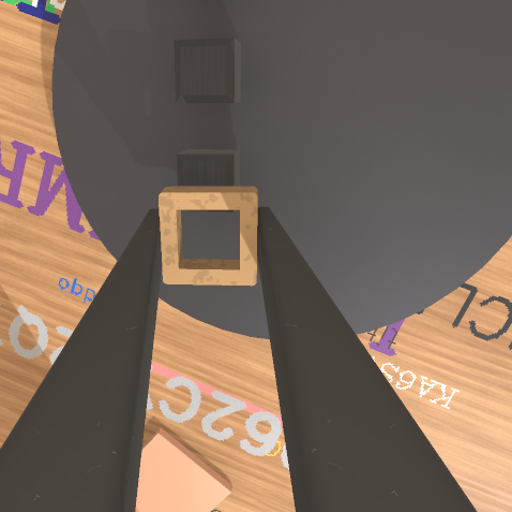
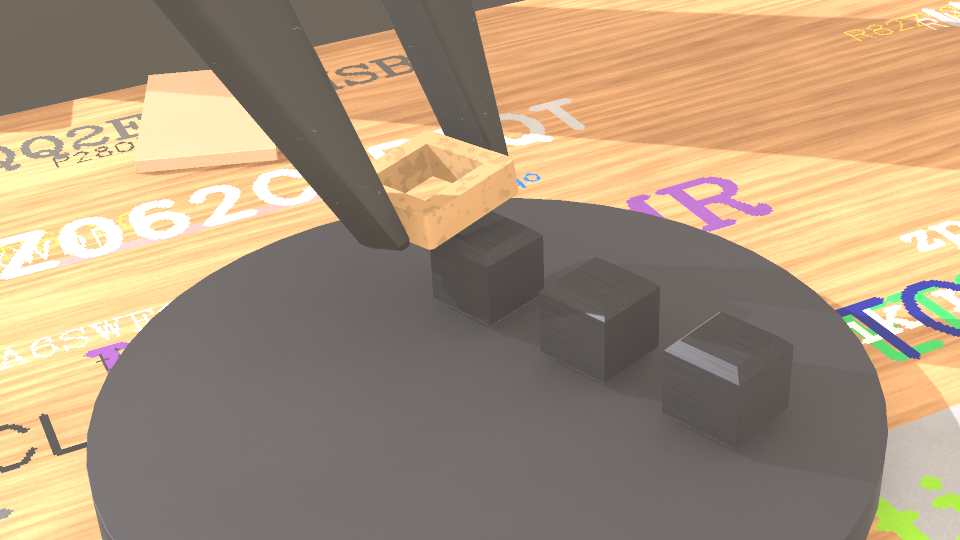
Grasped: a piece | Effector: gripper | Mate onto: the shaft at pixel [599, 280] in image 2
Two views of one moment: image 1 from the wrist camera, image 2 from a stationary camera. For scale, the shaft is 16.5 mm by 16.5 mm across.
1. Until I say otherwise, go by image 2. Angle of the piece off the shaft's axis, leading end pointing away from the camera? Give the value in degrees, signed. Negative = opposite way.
1
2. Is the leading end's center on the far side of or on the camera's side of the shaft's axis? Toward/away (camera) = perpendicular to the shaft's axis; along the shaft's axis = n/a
Far side
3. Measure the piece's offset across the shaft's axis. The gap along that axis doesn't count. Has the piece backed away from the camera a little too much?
Yes
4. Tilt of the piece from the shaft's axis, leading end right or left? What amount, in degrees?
Right, 6 deg
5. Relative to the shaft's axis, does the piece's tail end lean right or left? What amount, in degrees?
Left, 6 deg
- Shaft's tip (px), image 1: (202, 71)
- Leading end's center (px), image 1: (210, 231)
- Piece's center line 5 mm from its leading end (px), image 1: (209, 236)
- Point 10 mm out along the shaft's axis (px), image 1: (195, 69)
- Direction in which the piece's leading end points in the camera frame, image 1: [0.10, -0.33, 0.94]
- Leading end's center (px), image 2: (432, 204)
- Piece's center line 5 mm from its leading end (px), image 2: (428, 183)
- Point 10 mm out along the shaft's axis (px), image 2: (599, 235)
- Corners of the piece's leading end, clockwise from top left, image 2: (344, 216), (432, 161), (521, 192), (431, 252)
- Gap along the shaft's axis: 2.0 mm
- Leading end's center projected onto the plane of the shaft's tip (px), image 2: (432, 212)
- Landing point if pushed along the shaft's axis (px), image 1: (212, 229)
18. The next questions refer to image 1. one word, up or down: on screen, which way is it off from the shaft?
down
